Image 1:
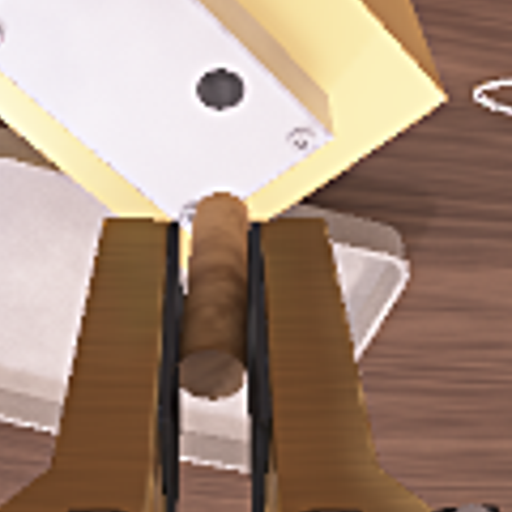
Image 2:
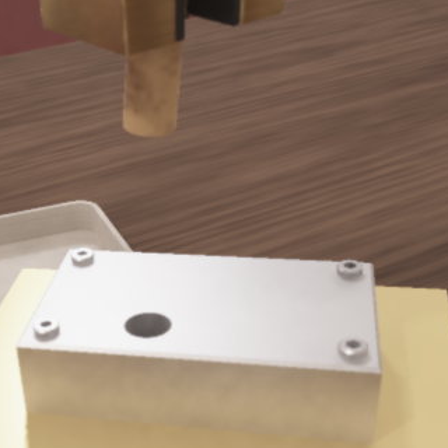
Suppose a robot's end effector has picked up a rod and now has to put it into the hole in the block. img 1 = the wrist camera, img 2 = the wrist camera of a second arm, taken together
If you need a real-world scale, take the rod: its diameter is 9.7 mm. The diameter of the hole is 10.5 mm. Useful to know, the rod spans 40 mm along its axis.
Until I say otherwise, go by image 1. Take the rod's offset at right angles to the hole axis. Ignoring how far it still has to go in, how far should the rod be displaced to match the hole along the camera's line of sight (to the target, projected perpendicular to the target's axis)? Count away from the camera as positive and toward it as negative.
+3 mm

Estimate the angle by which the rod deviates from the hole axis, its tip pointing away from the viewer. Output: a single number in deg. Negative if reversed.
6

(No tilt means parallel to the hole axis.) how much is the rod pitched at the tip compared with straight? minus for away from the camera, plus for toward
-6°

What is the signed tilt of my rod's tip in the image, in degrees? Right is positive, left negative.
2°
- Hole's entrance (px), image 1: [220, 89]
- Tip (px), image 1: [221, 215]
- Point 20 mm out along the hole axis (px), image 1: [221, 145]
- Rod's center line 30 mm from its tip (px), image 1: [214, 329]
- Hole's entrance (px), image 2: [147, 324]
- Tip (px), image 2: [149, 125]
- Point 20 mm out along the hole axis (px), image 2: [143, 242]
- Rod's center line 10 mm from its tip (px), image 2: [152, 71]
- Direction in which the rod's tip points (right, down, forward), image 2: [-0.03, 0.80, 0.59]
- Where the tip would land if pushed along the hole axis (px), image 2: [158, 331]
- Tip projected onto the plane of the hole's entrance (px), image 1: [220, 76]

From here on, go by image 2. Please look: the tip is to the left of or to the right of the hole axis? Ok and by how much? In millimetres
Right, 2 mm

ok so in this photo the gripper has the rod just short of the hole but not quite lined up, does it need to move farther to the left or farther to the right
farther to the left
